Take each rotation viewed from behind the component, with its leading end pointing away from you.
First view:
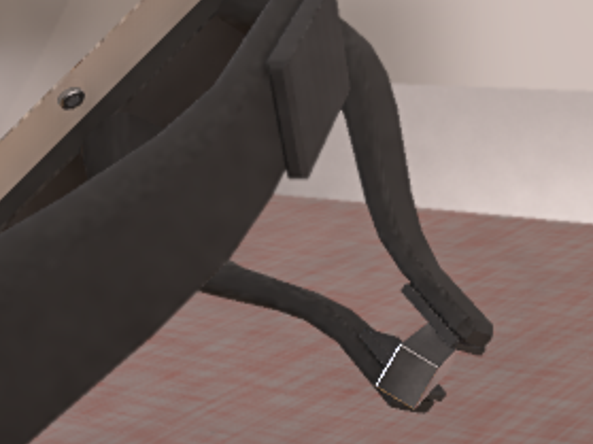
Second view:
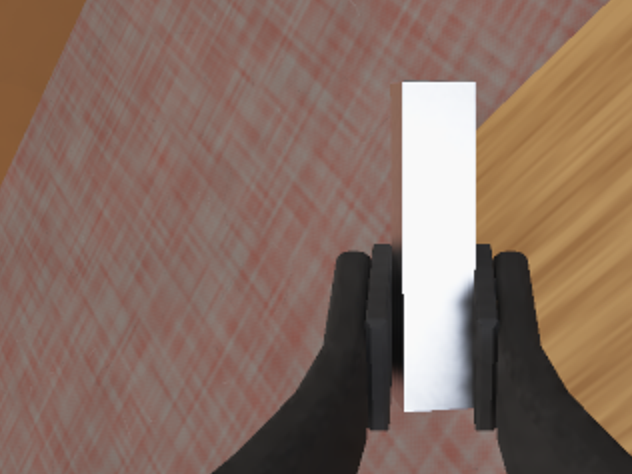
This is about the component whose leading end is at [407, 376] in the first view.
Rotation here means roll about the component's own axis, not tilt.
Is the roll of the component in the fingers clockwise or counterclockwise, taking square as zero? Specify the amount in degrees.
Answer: clockwise, 12°
